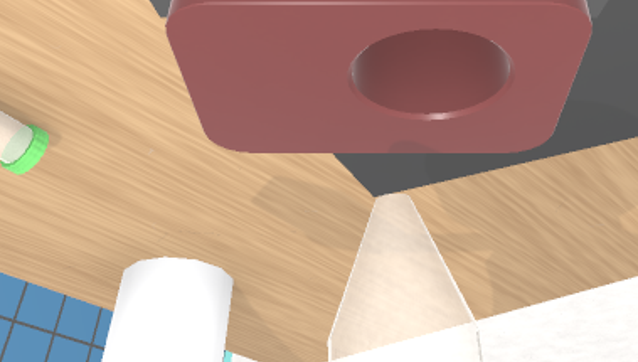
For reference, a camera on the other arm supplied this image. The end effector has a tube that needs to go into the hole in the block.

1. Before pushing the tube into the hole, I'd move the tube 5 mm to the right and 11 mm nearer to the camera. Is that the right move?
Not yet. Tilt the tube's tail end 4 degrees to the left and 6 degrees nearer to the camera, pivoting on its tip. Then make that move, and guide it straight in.
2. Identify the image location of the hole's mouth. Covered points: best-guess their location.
[430, 78]
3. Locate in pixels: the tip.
[393, 198]
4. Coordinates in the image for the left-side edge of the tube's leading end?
[375, 200]
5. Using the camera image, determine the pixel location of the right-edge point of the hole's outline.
[510, 76]
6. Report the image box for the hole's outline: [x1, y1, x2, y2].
[352, 32, 510, 117]
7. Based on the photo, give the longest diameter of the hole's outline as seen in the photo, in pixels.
158 px
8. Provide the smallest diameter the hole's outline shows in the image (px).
85 px
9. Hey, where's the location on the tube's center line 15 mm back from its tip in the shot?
[403, 334]
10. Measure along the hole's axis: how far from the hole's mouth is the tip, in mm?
10 mm
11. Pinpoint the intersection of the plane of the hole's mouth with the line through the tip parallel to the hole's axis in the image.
[391, 123]
